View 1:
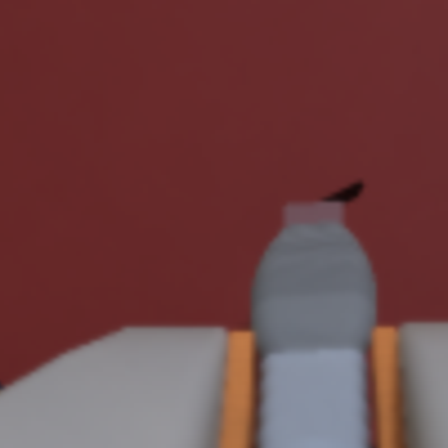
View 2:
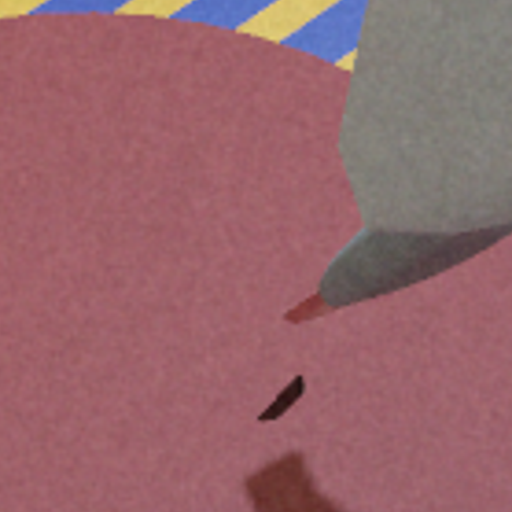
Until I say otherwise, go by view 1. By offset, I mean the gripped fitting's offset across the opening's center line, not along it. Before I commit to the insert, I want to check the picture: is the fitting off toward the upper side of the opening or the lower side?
It's off toward the lower side in the picture.

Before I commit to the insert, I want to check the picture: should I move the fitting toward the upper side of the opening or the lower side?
Move it toward the upper side in the picture.

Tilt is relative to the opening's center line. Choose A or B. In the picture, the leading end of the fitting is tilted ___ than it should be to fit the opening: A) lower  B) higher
B

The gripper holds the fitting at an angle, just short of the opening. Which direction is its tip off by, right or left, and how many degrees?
Left, 12 degrees

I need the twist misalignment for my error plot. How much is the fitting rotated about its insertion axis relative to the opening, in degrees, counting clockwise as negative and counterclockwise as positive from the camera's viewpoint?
-24°

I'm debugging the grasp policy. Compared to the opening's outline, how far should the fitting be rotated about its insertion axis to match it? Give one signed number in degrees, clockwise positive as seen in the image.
-24°
